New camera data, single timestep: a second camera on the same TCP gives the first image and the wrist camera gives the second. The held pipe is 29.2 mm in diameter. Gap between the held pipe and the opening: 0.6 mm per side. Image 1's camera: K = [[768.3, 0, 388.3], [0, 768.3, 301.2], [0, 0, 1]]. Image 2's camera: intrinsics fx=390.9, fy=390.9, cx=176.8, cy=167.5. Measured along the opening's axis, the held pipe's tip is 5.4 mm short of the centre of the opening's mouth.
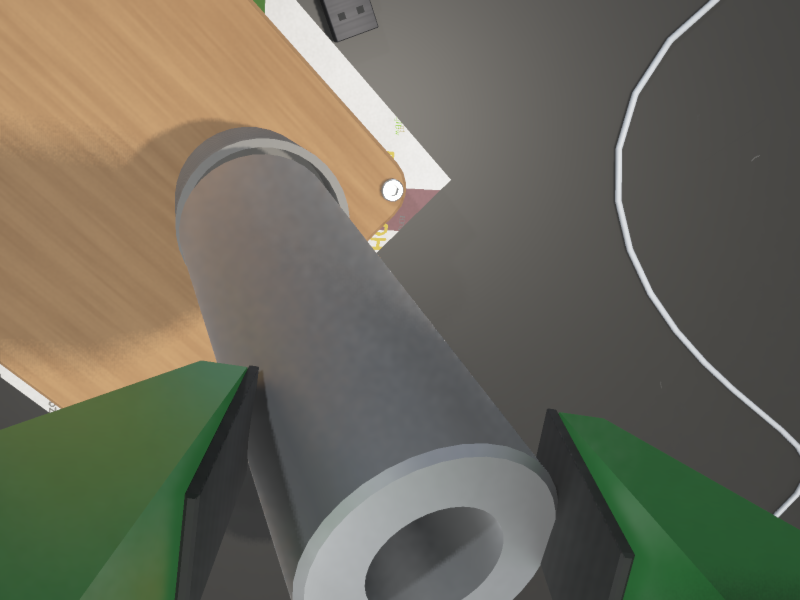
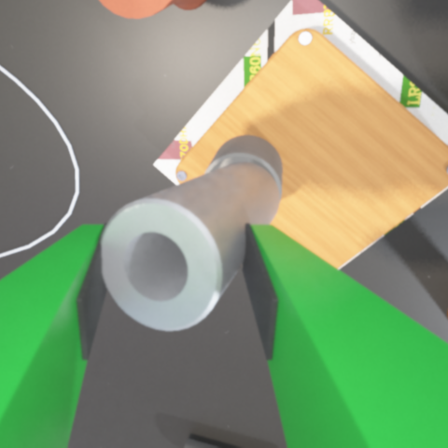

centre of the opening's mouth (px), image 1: [265, 226]
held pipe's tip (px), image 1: [259, 229]
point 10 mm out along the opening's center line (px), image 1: [271, 237]
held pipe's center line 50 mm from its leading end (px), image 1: [338, 379]
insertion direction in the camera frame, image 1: [-0.26, -0.28, 0.92]
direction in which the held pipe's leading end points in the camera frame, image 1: [-0.35, -0.48, 0.80]
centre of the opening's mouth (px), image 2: [240, 191]
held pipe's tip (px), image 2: [243, 197]
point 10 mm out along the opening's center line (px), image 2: [237, 200]
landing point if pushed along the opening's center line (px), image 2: [244, 192]
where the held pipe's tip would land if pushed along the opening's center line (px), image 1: [256, 223]
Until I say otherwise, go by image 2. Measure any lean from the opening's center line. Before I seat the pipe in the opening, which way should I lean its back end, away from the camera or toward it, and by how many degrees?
Away from the camera, by 10 degrees.
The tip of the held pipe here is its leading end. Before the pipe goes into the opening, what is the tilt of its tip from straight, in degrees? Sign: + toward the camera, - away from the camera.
-10°
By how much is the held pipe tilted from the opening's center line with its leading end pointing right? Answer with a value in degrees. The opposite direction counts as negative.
10
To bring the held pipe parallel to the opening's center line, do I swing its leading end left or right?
left
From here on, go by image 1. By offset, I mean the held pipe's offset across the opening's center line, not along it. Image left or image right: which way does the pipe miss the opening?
Image left
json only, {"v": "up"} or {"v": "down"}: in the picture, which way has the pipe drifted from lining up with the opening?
{"v": "up"}
